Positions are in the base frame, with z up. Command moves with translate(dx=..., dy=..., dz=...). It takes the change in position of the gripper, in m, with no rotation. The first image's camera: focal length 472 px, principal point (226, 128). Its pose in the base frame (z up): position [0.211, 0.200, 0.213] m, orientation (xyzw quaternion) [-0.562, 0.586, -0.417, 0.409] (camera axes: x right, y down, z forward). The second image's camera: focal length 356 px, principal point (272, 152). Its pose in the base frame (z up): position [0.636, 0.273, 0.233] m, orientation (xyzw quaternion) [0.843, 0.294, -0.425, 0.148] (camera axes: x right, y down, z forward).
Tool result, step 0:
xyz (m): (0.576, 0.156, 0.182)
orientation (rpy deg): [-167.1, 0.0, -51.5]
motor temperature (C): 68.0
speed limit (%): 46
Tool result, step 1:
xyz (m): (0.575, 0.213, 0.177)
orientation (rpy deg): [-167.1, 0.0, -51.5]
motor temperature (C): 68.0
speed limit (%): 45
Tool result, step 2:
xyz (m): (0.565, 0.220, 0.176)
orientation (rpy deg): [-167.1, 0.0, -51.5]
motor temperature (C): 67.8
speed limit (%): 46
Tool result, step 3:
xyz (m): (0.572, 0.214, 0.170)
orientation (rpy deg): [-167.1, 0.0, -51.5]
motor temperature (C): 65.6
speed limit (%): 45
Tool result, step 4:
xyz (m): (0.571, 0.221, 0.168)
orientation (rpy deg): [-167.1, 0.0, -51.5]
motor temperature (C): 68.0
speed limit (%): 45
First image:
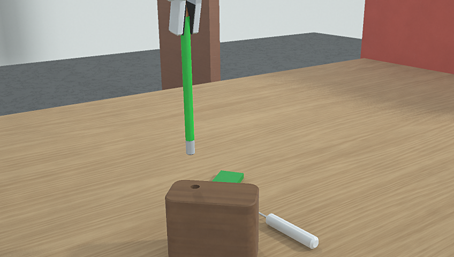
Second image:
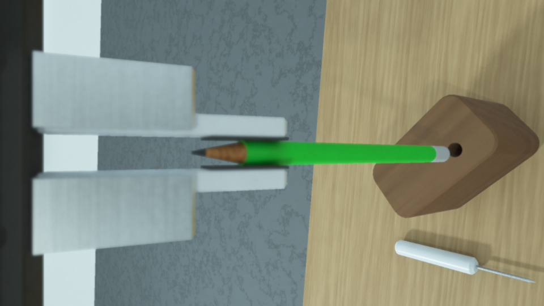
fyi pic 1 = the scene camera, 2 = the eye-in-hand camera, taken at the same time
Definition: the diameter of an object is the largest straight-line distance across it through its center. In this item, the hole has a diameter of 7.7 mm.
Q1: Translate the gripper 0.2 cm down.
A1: translate(dx=0.000, dy=0.000, dz=-0.002)
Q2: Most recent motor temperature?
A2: 68.0 C
